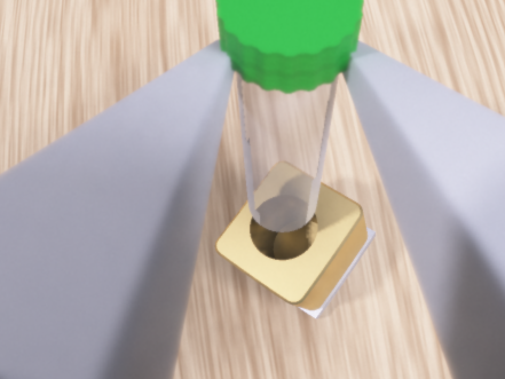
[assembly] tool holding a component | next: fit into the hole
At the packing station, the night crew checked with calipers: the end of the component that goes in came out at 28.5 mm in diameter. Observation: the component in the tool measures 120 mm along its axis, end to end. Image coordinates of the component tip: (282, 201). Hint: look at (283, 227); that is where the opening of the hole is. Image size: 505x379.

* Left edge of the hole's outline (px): (249, 228)
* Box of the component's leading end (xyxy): [251, 175, 313, 229]
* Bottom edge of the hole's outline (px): (283, 260)
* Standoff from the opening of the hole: 17 mm
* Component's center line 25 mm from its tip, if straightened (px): (270, 185)
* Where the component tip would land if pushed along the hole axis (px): (289, 211)
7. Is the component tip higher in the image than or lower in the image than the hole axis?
Higher
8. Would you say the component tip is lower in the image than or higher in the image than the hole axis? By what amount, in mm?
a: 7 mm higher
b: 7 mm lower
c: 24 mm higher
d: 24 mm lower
a
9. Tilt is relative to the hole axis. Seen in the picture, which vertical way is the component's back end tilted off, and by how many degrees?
Up, 8°
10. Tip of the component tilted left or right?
Left
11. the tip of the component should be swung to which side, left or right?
right
